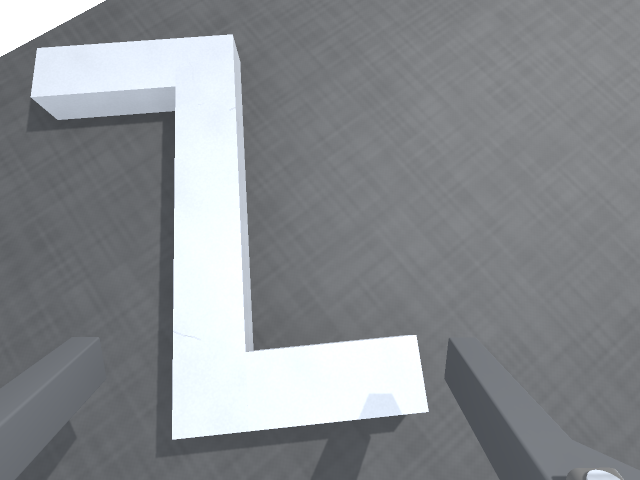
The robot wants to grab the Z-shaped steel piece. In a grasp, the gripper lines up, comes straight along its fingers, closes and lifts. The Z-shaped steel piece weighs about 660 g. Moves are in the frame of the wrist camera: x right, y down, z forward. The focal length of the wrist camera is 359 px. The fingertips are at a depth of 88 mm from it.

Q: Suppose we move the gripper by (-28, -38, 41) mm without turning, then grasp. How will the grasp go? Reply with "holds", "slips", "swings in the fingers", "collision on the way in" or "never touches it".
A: holds

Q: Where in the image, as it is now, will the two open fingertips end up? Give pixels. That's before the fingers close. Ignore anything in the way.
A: (93, 213) and (328, 214)

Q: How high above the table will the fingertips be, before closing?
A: 10 mm
